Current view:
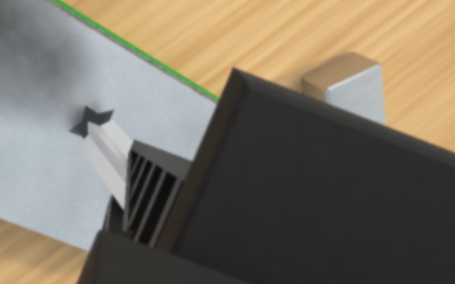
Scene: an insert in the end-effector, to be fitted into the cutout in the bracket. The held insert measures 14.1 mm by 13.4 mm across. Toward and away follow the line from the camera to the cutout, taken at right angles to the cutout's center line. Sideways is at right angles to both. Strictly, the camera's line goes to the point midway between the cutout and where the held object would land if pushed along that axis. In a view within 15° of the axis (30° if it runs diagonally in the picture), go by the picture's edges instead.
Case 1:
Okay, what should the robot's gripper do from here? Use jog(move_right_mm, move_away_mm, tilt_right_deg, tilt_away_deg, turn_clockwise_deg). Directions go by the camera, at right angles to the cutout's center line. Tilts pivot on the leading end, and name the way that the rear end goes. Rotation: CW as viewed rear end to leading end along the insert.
jog(0.6, -0.3, -2, 0, 12)
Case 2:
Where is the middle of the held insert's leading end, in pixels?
(98, 136)
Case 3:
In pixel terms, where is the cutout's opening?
(93, 127)
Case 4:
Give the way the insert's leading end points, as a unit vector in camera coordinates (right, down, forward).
[-0.36, -0.30, 0.88]
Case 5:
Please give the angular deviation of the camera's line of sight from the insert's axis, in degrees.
32.1 deg
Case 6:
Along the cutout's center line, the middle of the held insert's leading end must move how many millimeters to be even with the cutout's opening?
6.4 mm
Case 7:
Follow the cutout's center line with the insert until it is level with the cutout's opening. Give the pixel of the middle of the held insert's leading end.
(93, 128)
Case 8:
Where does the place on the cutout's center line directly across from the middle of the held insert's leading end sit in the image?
(99, 135)
